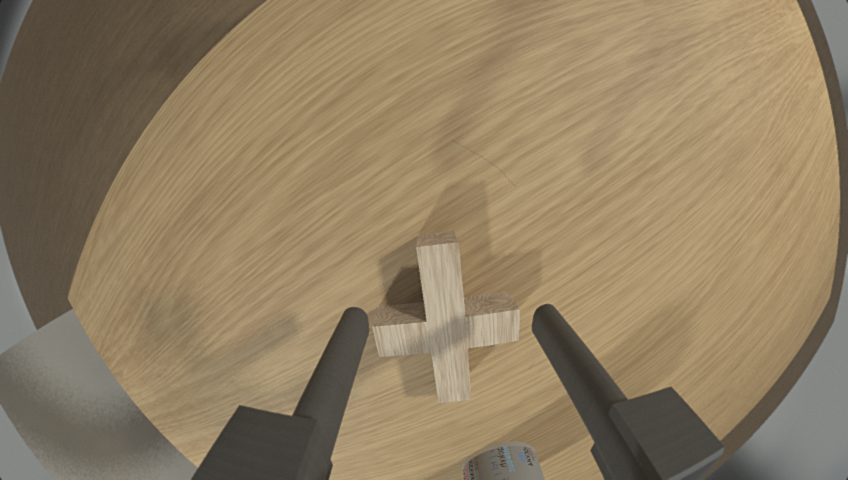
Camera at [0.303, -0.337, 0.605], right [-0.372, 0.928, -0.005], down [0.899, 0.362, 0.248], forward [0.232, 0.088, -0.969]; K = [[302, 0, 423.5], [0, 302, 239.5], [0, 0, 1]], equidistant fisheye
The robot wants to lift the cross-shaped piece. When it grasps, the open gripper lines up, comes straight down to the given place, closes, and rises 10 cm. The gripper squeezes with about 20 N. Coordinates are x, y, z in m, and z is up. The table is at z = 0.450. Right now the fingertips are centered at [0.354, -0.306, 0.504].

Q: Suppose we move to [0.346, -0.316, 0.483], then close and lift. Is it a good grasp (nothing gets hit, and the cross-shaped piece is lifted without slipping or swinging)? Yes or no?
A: No

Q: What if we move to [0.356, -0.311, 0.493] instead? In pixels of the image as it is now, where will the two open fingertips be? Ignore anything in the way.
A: [361, 308] and [511, 306]

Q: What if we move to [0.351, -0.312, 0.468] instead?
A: [370, 276] and [500, 276]

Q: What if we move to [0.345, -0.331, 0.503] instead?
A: [314, 278] and [484, 279]

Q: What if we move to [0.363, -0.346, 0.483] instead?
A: [291, 283] and [428, 286]

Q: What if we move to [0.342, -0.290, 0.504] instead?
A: [419, 311] and [576, 304]

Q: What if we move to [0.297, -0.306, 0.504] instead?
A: [424, 182] and [595, 188]

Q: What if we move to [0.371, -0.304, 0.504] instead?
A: [360, 356] and [514, 354]

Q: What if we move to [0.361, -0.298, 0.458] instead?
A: [393, 295] and [510, 293]
